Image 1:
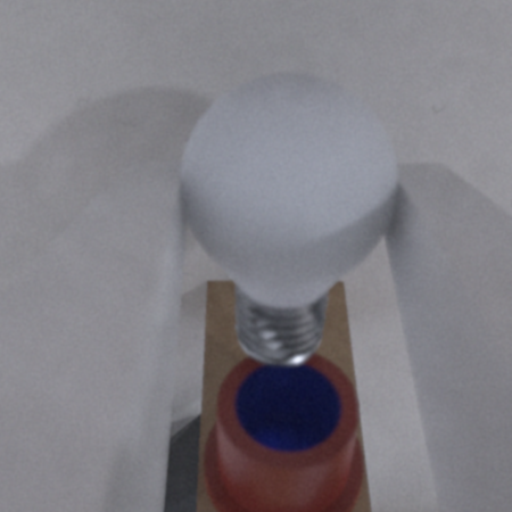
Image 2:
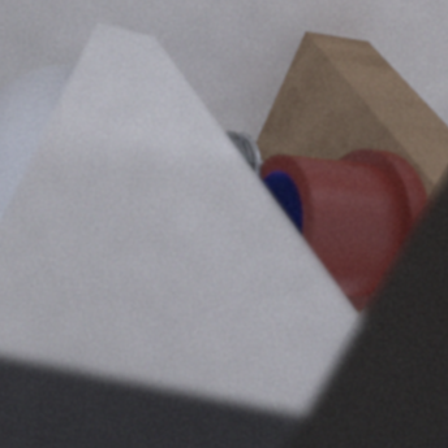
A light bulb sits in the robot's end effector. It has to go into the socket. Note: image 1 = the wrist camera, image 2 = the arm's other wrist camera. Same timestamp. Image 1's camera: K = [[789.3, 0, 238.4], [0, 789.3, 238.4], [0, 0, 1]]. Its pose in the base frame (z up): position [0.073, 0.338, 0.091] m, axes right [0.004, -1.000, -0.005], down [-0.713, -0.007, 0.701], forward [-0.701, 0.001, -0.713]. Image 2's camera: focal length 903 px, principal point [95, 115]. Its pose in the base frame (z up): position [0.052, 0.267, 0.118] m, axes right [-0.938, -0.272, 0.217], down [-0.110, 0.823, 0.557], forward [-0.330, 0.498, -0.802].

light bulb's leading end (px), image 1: [279, 332]
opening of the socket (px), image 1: [288, 404]
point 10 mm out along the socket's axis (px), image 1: [292, 355]
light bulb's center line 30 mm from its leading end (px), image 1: [289, 157]
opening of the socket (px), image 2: [275, 221]
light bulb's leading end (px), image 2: [241, 174]
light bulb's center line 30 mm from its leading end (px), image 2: [38, 153]
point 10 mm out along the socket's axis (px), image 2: [206, 216]
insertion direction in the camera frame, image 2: [0.94, 0.11, 0.33]
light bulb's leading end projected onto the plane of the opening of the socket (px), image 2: [242, 174]
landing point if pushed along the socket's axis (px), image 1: [279, 333]
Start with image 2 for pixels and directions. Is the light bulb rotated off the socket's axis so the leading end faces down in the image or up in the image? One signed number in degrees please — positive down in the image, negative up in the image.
0
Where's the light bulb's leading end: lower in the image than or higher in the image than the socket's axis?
higher
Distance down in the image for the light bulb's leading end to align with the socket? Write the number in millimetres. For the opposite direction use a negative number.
+6.1
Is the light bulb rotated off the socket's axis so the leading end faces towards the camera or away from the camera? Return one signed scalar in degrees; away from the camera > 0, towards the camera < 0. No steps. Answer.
0
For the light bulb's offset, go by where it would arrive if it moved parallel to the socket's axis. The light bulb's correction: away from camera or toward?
Toward the camera.
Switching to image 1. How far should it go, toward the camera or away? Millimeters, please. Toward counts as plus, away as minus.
+11.2 mm
